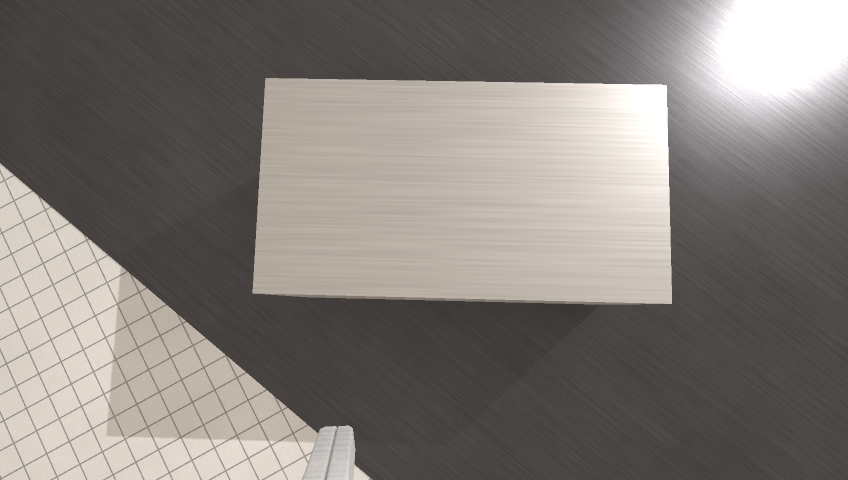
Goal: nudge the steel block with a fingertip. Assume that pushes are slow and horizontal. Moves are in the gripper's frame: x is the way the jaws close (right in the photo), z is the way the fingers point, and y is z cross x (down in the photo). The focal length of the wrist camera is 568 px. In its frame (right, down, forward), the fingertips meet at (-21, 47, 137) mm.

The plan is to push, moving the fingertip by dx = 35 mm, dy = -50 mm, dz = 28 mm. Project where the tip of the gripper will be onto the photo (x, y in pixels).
(470, 194)

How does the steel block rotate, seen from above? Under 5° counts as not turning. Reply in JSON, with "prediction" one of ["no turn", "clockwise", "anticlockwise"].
{"prediction": "no turn"}

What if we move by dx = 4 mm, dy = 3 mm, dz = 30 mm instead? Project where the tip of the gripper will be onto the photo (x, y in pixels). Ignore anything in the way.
(367, 372)
